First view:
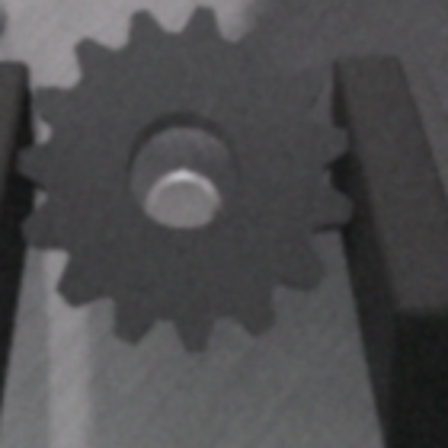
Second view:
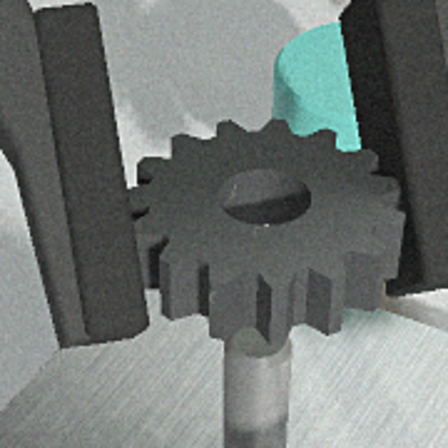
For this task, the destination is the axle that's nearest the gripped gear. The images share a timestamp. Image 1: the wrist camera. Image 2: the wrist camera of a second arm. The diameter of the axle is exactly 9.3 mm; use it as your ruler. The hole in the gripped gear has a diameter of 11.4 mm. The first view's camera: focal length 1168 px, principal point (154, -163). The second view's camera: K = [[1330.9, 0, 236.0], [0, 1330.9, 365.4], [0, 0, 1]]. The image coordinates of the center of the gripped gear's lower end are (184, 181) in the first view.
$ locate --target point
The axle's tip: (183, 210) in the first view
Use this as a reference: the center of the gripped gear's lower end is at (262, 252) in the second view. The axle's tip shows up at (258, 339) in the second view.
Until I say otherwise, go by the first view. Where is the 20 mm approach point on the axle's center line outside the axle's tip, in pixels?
(182, 185)
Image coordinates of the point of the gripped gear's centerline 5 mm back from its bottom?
(183, 173)
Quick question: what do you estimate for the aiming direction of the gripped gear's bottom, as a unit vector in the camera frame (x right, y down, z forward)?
[0.03, 0.42, 0.91]
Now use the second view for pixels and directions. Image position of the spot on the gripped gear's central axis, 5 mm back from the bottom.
(263, 220)
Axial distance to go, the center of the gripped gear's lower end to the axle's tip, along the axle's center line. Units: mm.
15.8 mm
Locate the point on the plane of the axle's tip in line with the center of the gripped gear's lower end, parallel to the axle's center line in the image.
(259, 345)
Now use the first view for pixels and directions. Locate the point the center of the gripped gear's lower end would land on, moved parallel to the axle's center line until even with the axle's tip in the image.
(184, 201)
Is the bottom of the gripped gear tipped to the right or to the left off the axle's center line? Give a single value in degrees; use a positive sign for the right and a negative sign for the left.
0
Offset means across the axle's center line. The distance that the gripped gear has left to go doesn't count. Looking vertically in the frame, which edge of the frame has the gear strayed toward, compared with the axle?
The top edge
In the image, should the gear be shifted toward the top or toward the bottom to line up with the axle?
Toward the bottom
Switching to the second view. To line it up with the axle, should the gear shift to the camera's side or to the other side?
the other side
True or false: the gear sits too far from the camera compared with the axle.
False
